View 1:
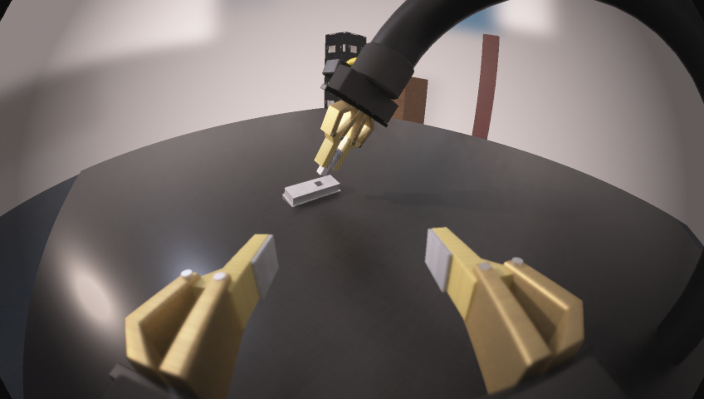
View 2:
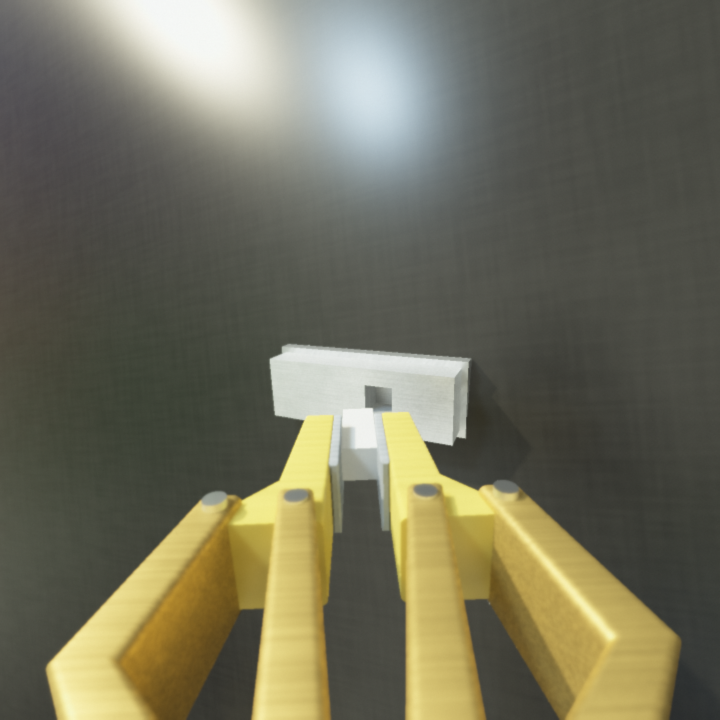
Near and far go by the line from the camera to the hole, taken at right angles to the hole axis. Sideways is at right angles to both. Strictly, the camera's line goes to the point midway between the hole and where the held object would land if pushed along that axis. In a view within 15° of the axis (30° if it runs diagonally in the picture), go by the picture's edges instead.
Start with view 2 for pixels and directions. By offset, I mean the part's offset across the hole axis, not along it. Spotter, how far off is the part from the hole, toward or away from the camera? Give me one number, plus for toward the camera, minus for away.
-1.1 mm
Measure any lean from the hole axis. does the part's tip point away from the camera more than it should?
yes
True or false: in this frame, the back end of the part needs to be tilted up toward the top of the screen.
True
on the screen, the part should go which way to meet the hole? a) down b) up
b
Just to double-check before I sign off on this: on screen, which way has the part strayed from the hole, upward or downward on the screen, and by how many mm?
Downward, 1.0 mm
